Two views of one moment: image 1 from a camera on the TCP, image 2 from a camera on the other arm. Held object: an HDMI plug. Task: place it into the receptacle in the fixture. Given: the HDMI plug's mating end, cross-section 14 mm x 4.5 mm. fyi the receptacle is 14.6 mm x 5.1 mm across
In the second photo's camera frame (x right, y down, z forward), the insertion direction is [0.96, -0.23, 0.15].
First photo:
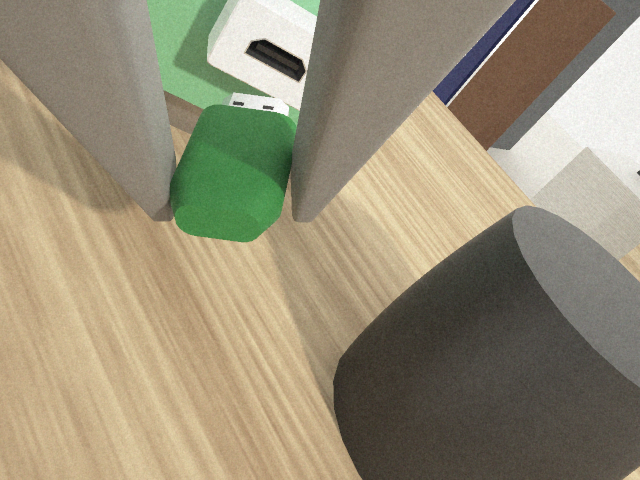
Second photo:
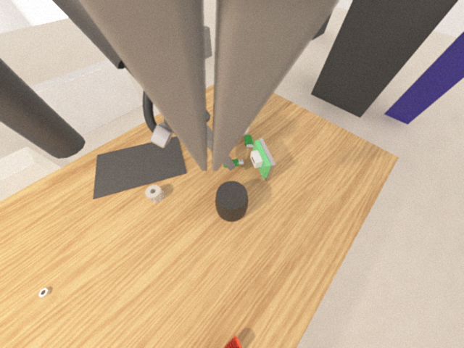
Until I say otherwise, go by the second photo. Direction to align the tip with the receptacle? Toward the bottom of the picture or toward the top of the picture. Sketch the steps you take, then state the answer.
Tip at (243, 161), receptacle at (253, 159)
Gap along the axis ≈ 18.2 mm
Pushed straight in, it lands at (252, 159)
Its miss has a component of 0.5 px toward the top of the picture
Scale that way ≈ 0.52 px/mm
Offset = 0.5 / 0.52 = 1.0 mm
=> down
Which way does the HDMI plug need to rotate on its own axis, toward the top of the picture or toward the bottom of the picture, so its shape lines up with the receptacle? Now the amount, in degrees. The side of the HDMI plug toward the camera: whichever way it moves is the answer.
down, 28°
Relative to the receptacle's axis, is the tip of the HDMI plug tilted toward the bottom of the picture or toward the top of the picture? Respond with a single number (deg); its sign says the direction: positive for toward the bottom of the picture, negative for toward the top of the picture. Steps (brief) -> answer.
Tip at (243, 161)
30 mm back along its center line: (227, 163)
If it were straight, that would be at (228, 164)
The difference has a component of 1.0 px toward the top of the picture
At about 0.53 px/mm, that's 1.0 / 0.53 = 1.9 mm
Its back end leans asin(1.9 / 30) = 4° that way, so its tip points toward the bottom of the picture
=> 4
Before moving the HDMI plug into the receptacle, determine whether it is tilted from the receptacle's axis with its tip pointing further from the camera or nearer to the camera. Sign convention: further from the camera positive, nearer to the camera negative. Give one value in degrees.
-11
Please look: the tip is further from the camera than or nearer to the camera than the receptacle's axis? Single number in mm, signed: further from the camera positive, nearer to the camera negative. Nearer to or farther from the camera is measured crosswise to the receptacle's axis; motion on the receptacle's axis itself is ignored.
5.7
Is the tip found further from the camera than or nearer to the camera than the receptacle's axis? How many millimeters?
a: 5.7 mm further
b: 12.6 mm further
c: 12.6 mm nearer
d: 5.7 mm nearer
a
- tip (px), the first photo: (256, 104)
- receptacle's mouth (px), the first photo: (278, 58)
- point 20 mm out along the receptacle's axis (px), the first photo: (283, 102)
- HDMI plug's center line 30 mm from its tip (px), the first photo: (227, 192)
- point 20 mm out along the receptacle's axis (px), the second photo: (243, 162)
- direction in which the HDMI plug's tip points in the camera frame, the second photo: [0.99, -0.15, -0.04]
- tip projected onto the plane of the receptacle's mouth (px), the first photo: (254, 64)
